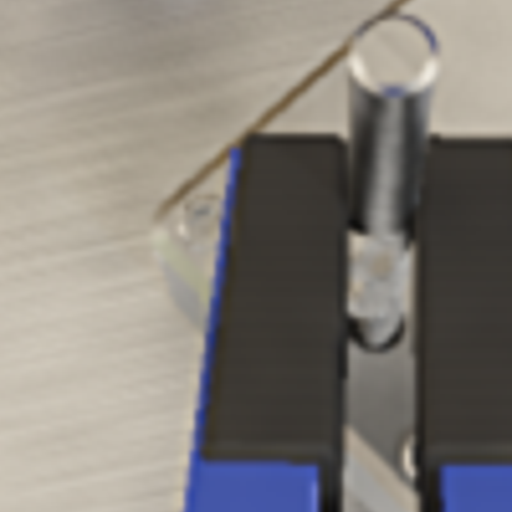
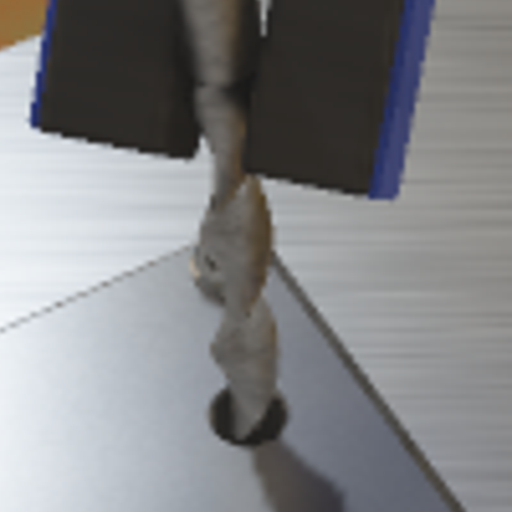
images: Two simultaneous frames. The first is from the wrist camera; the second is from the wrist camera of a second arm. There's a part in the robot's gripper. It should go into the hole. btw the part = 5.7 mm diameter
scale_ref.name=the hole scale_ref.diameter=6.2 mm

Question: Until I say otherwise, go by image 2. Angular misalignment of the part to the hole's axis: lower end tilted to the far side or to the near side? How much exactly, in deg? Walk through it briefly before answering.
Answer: If it were straight, the part would be seen about 36° from end-on
It's seen about 36° from end-on
Its top leans 36 - 36 = 0°
Final answer: 0°
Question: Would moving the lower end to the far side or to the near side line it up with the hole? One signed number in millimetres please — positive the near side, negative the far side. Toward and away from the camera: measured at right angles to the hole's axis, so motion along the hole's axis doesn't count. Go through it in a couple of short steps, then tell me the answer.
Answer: Image 2: lower end at (249,413), hole at (248,413)
Image 1: lower end at (373,320), hole at (374,321)
Let g be the gap along the axis, d the offset away from image 2's camera, and s the offset to the right in image 2
s ≈ 0.1 mm
In image 2 it looks 0.0 mm out along the axis: 0.59 g + 0.81 d = 0.0
In image 1 it looks 0.1 mm out along the axis: 0.23 g - 0.9 d - 0.38 s = 0.1
Solving: g = 0.2 mm, d = -0.1 mm
Final answer: -0.1
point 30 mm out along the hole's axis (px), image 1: (381,242)
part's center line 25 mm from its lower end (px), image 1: (378,256)
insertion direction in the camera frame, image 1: [-0.04, 0.34, 0.94]
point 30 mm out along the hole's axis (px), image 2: (228,170)
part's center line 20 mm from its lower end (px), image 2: (237,257)
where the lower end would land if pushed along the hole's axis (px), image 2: (249,414)
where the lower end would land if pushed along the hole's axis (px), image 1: (373,320)
